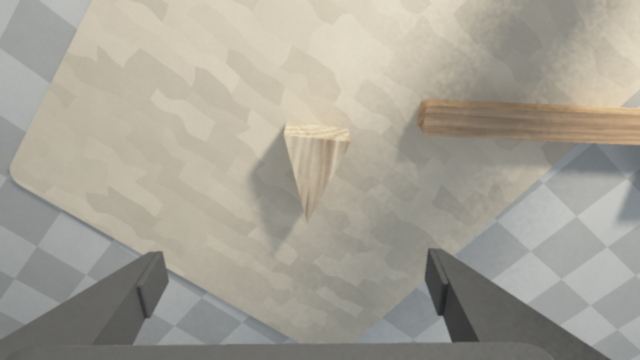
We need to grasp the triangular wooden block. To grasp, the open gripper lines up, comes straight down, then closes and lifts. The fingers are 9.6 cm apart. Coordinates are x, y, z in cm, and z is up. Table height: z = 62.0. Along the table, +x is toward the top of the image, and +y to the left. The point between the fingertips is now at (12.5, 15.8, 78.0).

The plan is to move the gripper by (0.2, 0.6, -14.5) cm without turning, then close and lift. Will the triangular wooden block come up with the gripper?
Yes

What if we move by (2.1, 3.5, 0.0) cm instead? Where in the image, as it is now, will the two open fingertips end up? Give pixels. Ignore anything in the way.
(55, 217) and (331, 214)

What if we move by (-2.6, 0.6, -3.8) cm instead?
(190, 260) and (388, 258)

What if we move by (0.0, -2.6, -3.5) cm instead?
(251, 217) and (465, 215)

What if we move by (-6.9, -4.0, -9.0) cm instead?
(294, 266) and (442, 265)

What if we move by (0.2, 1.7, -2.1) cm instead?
(143, 231) and (374, 229)

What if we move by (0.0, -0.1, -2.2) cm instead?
(187, 233) and (416, 231)

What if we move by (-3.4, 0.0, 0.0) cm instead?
(179, 333) and (416, 331)
